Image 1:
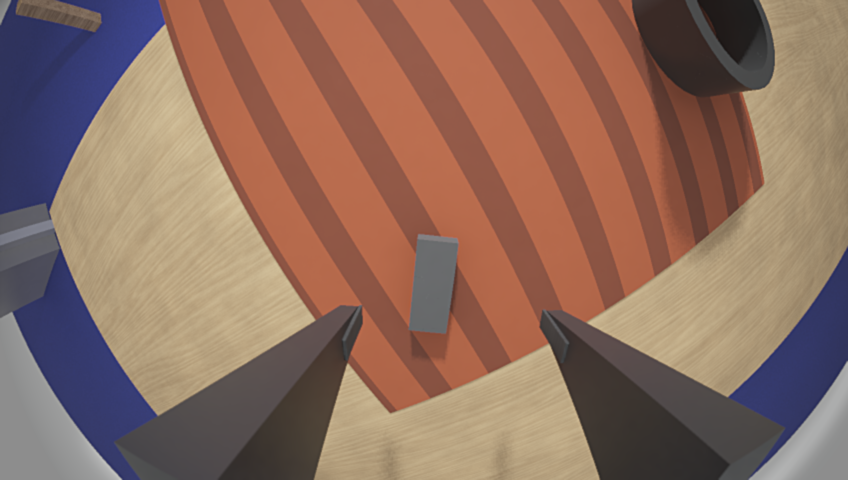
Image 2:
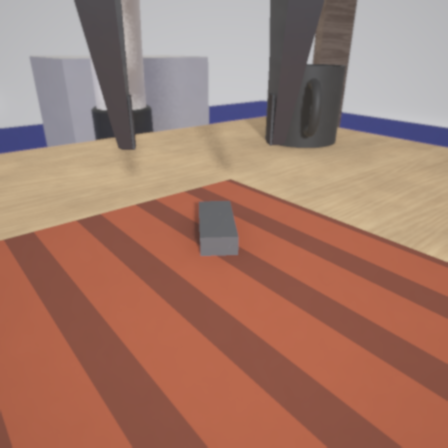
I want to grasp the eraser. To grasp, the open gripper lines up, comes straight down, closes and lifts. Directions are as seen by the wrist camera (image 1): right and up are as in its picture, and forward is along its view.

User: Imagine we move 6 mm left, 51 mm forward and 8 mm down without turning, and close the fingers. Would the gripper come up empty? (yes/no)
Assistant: no

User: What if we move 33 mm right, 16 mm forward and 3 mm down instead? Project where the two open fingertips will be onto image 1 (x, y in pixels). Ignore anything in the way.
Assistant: [447, 312] and [591, 310]

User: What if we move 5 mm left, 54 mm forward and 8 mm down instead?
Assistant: [372, 305] and [497, 309]
